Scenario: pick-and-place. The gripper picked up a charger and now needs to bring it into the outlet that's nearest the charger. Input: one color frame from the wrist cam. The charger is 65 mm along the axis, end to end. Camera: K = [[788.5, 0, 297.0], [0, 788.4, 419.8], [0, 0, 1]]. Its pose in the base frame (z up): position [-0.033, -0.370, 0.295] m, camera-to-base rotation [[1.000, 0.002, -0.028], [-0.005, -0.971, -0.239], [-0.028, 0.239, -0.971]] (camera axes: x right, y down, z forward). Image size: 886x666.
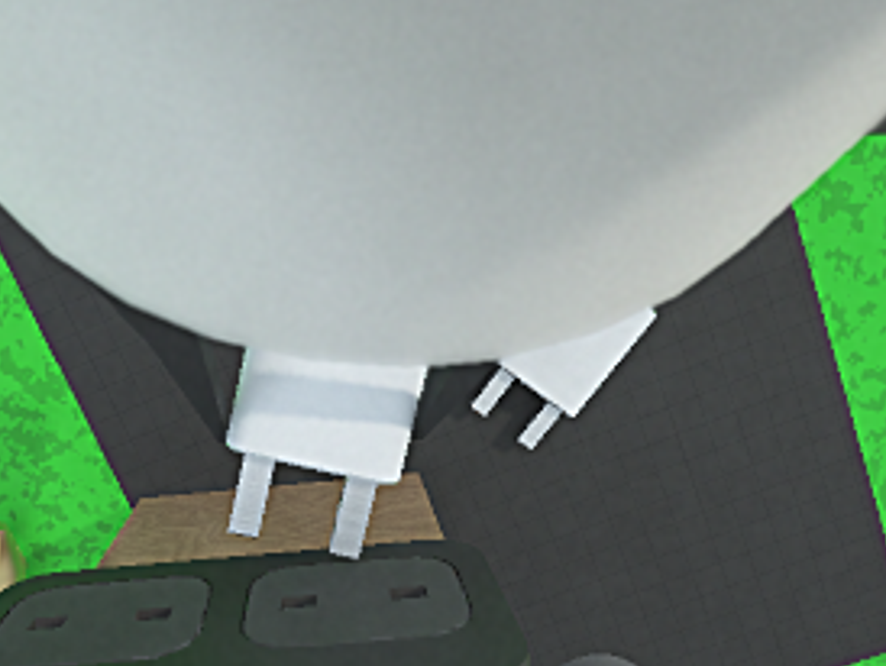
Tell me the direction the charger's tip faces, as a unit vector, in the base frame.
[-0.22, -0.97, 0.10]

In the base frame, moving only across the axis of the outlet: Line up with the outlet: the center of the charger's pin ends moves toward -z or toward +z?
+z

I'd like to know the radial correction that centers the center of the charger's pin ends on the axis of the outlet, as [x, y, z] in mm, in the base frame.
[11.8, 1.2, 12.4]

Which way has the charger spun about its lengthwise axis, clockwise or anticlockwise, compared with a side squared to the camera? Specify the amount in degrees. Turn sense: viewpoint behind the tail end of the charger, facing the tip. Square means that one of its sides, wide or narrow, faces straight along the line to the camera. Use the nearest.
4.7 degrees anticlockwise

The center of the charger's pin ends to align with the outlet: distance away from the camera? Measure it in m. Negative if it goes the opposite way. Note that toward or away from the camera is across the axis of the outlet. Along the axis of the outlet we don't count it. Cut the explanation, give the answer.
-0.0129

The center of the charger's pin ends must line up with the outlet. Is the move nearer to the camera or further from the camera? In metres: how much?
0.0129 m nearer

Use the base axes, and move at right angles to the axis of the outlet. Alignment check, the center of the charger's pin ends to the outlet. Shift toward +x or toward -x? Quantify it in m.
0.0118 m +x

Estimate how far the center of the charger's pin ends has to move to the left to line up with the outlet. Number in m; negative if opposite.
-0.0113

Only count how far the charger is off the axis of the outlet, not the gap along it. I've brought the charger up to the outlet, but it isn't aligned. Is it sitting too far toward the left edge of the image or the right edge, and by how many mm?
The left edge, 11.3 mm

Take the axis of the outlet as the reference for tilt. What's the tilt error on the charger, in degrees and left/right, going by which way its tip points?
18.8° left

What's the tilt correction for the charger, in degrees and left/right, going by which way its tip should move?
18.8° right

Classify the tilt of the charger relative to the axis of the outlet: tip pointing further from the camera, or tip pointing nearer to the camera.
nearer

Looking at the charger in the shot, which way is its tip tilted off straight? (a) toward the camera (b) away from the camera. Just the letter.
a
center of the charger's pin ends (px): [293, 544]
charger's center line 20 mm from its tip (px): [313, 454]
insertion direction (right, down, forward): [0.11, 0.97, 0.23]
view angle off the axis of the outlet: 63.5 degrees
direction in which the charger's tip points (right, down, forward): [-0.22, 0.97, 0.14]
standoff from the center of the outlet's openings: 0.0073 m
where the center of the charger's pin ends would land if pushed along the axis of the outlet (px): [296, 575]
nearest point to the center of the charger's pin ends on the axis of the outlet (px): [350, 563]
